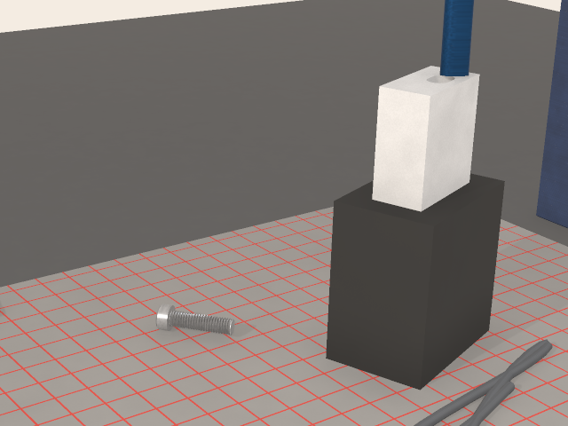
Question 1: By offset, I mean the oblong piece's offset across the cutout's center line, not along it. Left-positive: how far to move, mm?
7.1 mm
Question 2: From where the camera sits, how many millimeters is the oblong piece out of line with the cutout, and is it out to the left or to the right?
7.1 mm, to the right
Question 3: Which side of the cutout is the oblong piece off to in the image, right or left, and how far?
Right, 7.1 mm
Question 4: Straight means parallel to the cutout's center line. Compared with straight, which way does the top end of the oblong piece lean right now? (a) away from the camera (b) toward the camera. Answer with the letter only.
a
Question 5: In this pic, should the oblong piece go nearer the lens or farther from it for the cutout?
Nearer
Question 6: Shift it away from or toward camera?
Toward
